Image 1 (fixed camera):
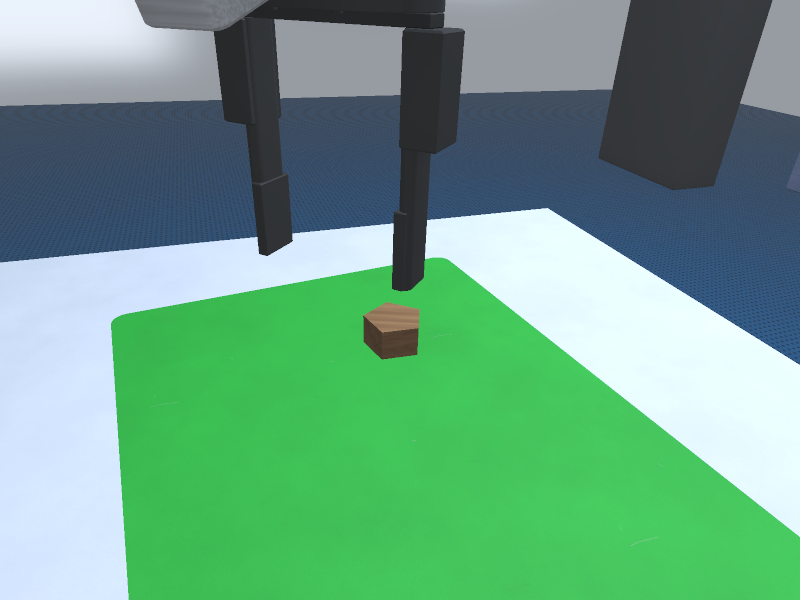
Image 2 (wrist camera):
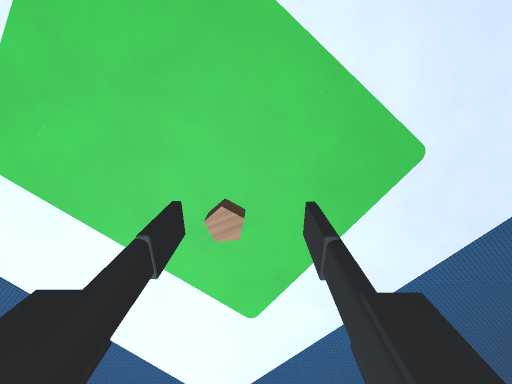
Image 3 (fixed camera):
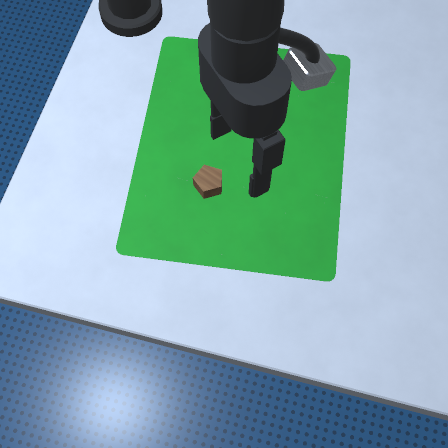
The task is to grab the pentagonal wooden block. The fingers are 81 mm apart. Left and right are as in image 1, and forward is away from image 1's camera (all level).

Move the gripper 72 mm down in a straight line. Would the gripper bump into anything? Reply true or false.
true
